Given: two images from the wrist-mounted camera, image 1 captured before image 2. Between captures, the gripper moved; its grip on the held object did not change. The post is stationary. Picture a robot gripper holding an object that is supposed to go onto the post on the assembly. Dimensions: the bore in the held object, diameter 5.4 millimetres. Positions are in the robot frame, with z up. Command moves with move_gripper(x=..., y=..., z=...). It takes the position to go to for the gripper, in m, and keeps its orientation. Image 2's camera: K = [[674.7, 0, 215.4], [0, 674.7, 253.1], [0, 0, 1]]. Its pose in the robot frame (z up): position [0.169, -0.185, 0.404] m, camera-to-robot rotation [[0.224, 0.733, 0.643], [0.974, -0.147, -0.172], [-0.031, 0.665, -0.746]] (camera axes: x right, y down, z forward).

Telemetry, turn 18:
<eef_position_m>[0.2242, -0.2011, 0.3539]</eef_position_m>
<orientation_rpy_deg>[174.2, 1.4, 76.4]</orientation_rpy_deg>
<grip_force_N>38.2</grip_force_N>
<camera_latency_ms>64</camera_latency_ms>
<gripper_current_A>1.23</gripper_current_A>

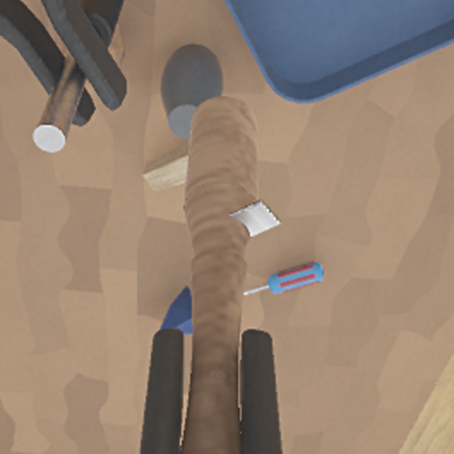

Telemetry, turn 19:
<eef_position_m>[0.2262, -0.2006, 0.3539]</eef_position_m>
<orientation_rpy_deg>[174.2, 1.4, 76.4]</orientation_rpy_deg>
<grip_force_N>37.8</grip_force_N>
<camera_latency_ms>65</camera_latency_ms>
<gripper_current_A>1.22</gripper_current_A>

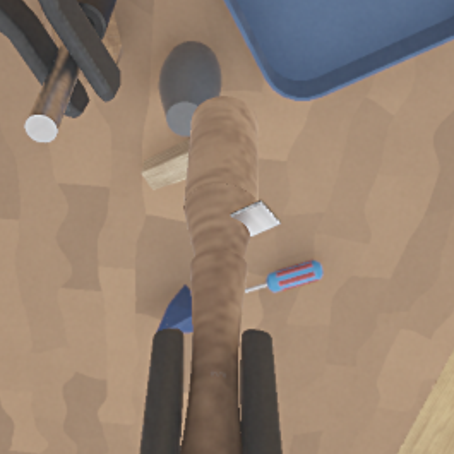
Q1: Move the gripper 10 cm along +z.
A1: move_gripper(x=0.2262, y=-0.2006, z=0.4539)
